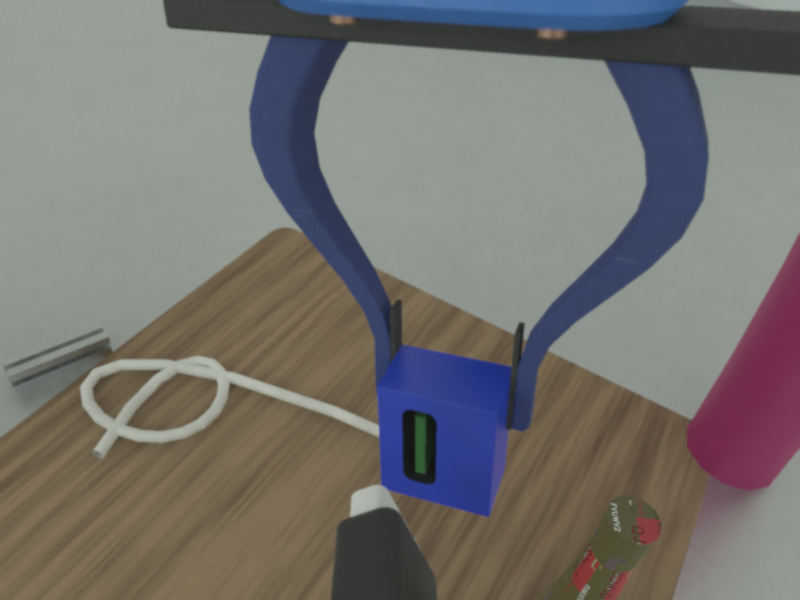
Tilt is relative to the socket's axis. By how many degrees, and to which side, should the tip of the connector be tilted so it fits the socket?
18° to the right

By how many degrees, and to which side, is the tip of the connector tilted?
18° to the left

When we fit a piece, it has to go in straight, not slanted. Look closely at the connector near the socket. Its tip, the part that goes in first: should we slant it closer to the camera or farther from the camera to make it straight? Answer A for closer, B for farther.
A

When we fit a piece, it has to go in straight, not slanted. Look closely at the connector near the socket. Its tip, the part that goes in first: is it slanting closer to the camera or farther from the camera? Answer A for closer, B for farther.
B

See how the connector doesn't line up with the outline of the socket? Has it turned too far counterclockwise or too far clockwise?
counterclockwise

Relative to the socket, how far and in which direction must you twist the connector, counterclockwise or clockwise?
Twist it 23° clockwise.

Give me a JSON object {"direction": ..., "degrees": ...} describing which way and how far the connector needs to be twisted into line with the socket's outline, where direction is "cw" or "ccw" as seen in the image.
{"direction": "cw", "degrees": 23}

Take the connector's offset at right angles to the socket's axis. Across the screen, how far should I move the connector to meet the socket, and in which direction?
1 mm to the left

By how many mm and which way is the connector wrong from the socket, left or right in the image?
1 mm right

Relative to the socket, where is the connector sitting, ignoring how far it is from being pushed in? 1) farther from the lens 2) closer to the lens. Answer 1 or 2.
1

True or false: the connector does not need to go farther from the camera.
True

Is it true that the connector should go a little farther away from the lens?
No
